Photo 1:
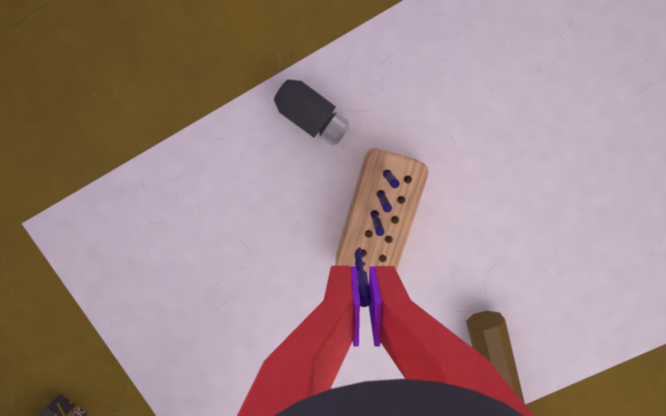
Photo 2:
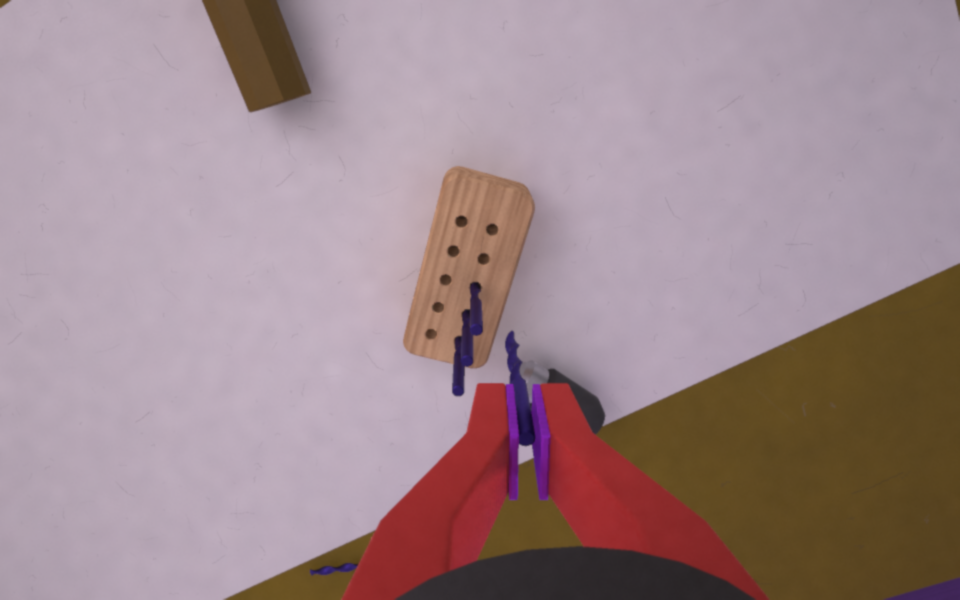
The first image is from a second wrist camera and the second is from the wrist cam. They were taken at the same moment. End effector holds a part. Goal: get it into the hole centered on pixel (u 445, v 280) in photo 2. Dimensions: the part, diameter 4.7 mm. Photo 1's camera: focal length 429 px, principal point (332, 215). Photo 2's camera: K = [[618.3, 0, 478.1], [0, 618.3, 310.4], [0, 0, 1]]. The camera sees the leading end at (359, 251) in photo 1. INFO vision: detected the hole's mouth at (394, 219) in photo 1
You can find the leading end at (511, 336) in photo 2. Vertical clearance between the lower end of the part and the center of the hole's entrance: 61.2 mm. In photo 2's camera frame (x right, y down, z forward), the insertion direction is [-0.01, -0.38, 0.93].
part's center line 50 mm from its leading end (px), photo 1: (363, 291)
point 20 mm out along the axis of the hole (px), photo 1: (398, 227)
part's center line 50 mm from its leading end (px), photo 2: (523, 419)
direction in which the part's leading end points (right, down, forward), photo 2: [-0.01, -0.38, 0.93]
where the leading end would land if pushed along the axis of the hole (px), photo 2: (502, 275)
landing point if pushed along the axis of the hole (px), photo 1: (356, 222)
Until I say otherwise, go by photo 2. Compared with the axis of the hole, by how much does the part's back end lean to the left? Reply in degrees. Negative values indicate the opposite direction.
0
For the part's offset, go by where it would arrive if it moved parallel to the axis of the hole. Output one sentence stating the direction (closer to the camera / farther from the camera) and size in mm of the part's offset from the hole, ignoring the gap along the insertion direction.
The part is 1.6 mm closer to the camera.
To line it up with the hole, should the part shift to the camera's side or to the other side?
the other side
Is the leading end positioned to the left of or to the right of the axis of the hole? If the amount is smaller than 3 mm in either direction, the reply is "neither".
right
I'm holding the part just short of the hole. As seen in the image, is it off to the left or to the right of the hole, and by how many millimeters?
To the right, 23.6 mm
